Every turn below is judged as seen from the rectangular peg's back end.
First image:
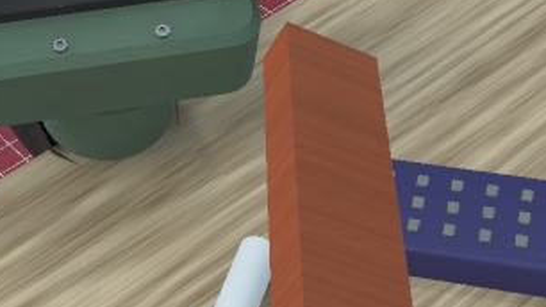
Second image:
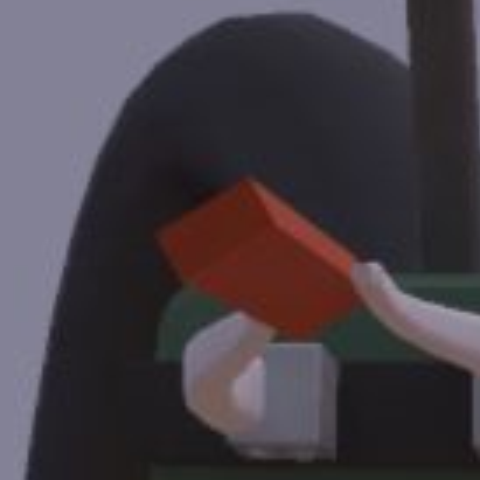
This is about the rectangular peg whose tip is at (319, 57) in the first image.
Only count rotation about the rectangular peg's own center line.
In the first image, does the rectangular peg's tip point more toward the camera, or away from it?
away
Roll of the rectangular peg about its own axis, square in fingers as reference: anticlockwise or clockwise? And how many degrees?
clockwise, 30 deg
